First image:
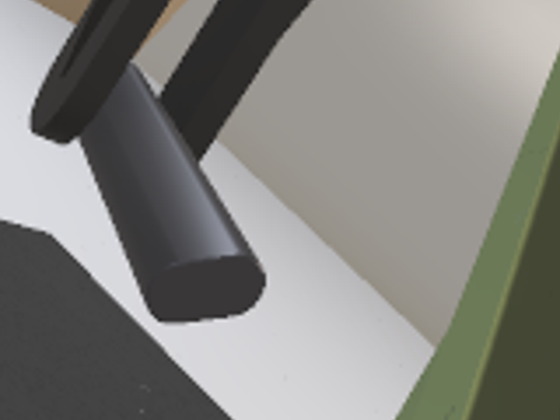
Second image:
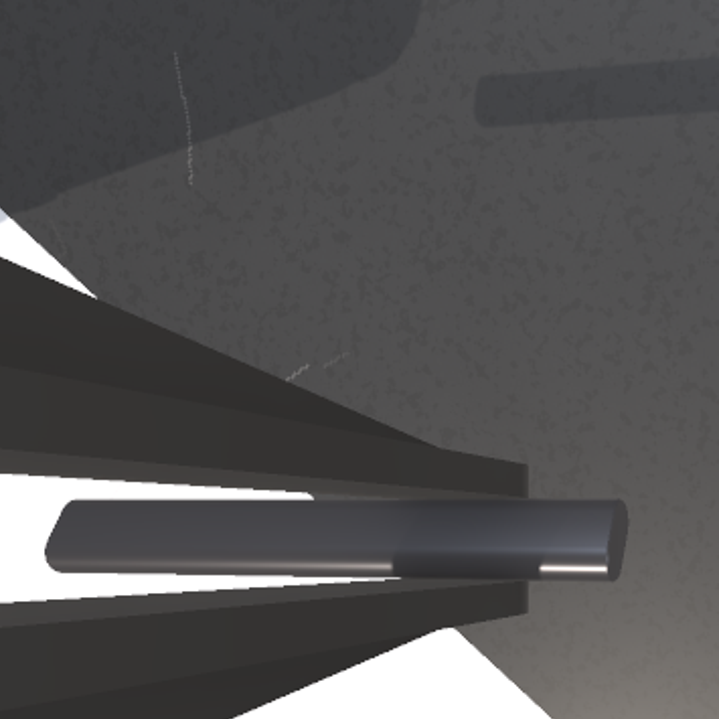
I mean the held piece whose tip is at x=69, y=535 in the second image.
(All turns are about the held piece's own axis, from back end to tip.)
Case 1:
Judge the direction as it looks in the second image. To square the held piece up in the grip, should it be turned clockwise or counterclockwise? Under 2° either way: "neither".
Counterclockwise

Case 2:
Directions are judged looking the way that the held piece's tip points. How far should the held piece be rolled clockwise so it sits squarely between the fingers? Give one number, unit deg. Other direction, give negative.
-28

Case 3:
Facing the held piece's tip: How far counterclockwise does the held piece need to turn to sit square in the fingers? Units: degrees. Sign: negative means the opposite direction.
-28
